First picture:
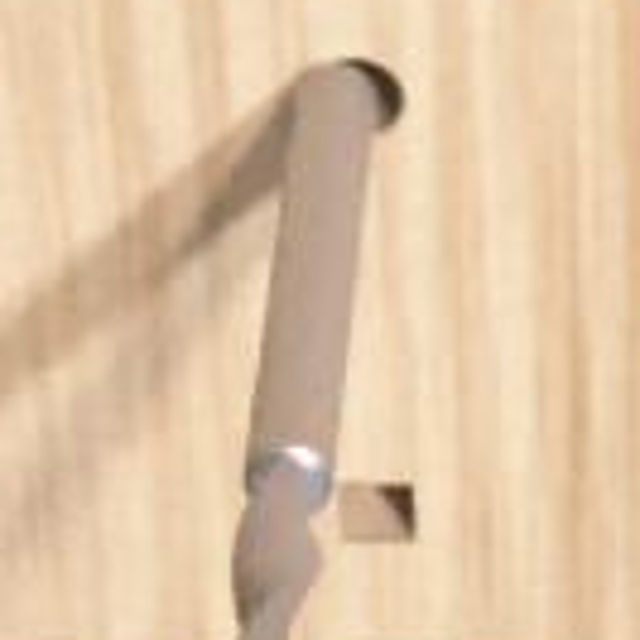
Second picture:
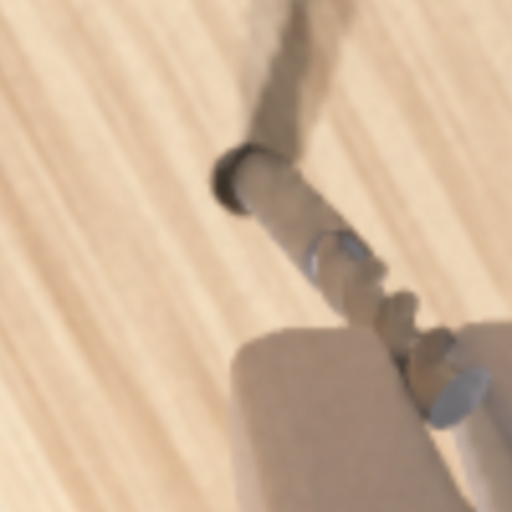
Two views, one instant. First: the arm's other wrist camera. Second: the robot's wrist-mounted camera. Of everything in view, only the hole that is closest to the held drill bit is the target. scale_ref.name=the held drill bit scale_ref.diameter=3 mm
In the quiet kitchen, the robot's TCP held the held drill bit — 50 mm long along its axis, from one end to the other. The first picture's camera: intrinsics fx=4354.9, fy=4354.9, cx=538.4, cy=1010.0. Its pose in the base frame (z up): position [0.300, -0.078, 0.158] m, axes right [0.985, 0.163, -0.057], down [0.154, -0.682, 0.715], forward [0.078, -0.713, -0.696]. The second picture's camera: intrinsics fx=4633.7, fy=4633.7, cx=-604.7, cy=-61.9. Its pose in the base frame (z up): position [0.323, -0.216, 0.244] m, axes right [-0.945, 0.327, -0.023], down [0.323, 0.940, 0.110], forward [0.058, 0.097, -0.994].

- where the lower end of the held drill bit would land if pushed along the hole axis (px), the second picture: [263, 179]
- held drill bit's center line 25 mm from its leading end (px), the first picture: [281, 536]
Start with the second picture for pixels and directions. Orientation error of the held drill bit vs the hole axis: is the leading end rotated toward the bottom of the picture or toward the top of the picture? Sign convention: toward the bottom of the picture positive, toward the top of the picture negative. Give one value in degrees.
0
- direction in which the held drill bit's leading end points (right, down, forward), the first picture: [0.04, -0.72, 0.69]
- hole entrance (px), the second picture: [247, 179]
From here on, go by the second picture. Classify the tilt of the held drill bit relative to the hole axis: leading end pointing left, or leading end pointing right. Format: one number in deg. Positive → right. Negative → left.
+1
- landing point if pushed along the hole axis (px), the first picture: [337, 91]
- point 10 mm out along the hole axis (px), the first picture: [331, 263]
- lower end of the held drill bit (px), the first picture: [336, 93]
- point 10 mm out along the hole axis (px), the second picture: [282, 215]
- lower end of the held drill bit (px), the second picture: [264, 180]
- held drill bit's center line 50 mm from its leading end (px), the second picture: [459, 398]
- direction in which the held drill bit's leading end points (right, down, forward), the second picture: [0.04, -0.11, 0.99]
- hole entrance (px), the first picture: [356, 100]
